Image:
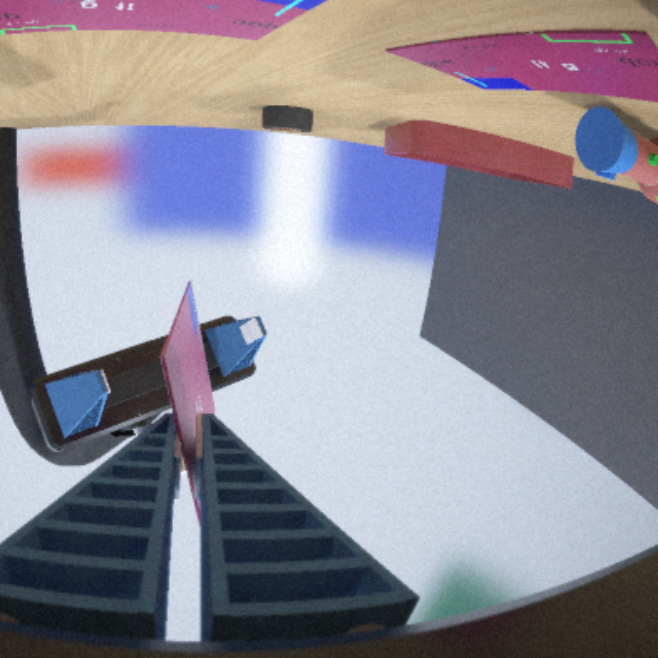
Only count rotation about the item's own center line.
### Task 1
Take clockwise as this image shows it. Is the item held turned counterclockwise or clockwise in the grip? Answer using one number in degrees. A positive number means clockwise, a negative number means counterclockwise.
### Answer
-12
